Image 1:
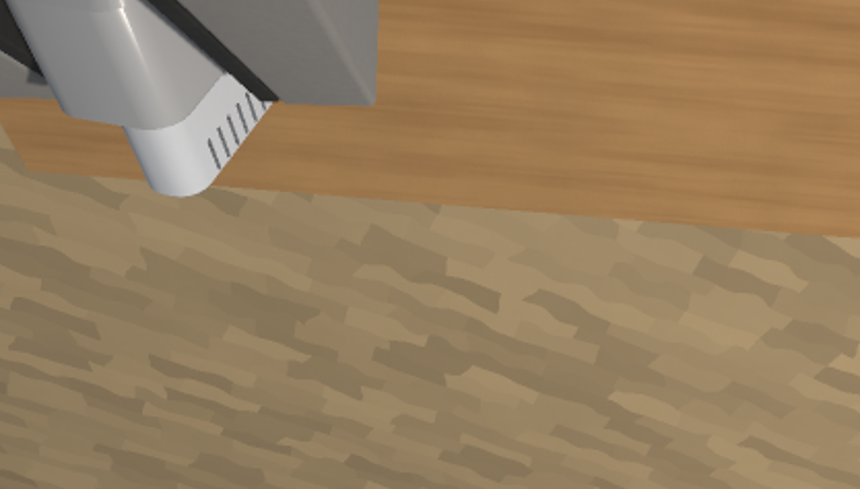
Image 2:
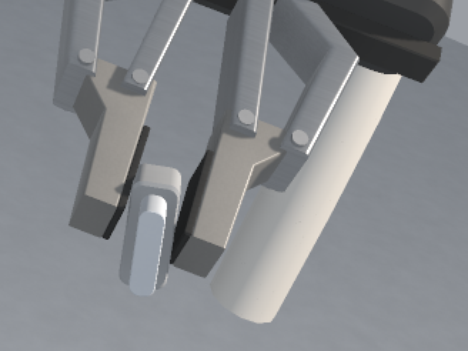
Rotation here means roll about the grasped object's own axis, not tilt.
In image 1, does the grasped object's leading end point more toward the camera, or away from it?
Away
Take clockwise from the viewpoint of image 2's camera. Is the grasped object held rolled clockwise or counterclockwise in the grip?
Counterclockwise
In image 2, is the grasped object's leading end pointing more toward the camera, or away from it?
Toward
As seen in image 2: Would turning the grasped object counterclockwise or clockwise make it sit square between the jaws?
Clockwise
